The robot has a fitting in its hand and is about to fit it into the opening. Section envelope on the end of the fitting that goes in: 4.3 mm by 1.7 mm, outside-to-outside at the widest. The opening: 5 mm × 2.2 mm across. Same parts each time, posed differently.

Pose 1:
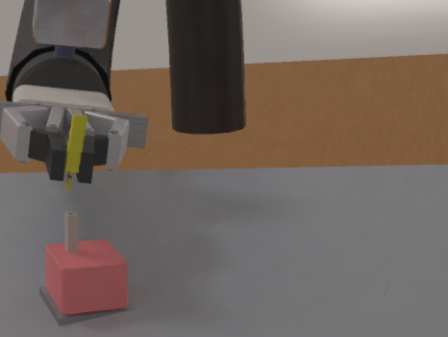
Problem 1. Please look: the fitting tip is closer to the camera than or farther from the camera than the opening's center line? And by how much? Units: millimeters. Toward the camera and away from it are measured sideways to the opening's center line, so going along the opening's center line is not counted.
3 mm farther
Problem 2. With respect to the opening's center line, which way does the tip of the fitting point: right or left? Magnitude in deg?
11° left
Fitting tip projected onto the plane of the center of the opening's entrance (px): (67, 211)

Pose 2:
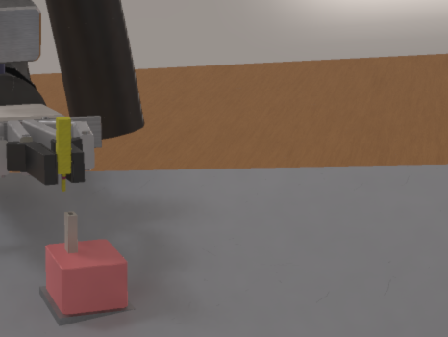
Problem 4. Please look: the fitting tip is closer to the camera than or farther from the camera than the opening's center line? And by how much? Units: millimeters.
16 mm farther
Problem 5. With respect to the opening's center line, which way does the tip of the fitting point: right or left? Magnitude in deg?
1° left
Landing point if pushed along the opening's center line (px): (63, 205)

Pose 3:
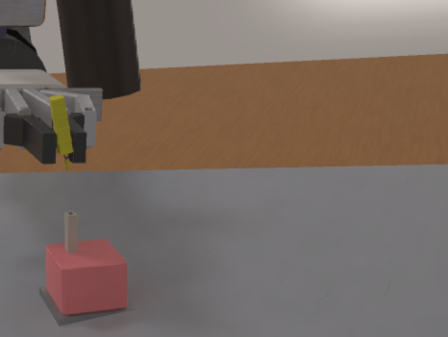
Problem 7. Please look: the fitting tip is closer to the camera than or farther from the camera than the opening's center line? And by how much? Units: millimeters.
3 mm farther
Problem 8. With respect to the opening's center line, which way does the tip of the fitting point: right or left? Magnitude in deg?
8° right
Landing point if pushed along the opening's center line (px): (69, 211)

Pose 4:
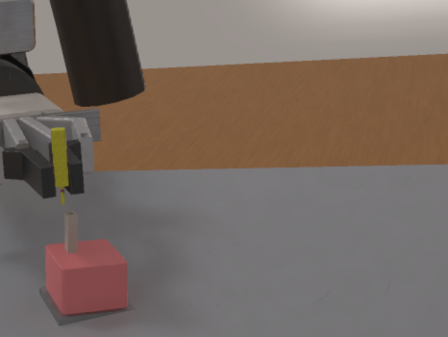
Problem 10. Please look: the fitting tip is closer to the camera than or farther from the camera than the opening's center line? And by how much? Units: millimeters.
3 mm farther
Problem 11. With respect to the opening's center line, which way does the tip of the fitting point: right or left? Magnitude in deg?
3° right
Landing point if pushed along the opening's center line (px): (63, 212)

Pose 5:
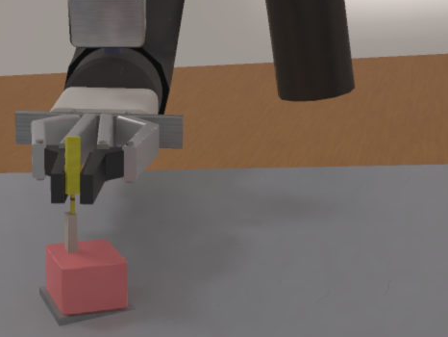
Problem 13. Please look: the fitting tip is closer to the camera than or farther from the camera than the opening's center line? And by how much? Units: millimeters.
1 mm closer
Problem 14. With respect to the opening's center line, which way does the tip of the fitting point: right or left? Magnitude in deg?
1° left
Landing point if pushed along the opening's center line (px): (72, 213)

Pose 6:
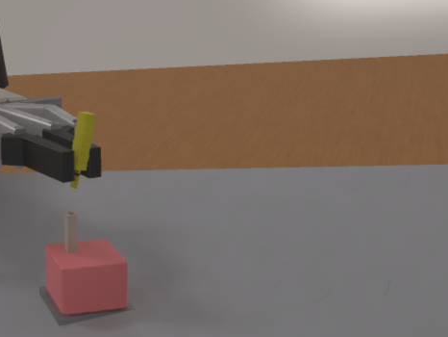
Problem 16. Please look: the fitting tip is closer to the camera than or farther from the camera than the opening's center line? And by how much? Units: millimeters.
2 mm farther
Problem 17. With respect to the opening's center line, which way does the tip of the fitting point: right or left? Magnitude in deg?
11° left
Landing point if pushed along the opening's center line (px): (74, 212)

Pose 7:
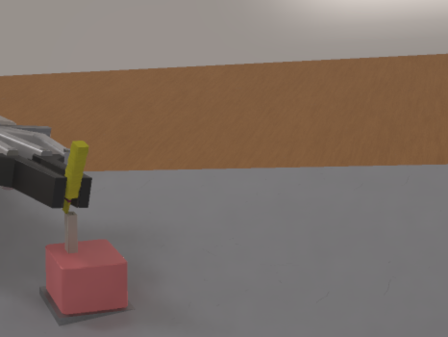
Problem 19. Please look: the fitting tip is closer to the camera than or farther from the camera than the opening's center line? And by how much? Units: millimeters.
1 mm farther
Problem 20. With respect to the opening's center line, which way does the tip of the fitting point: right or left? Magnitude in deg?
12° left
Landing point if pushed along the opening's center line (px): (65, 213)

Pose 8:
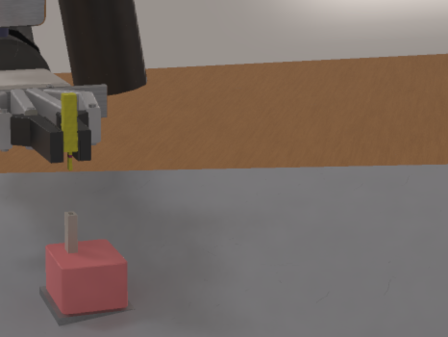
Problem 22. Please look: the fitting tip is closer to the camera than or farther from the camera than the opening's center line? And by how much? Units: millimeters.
0 mm
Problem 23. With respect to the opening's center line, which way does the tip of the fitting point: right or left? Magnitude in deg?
0°
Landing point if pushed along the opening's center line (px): (70, 213)
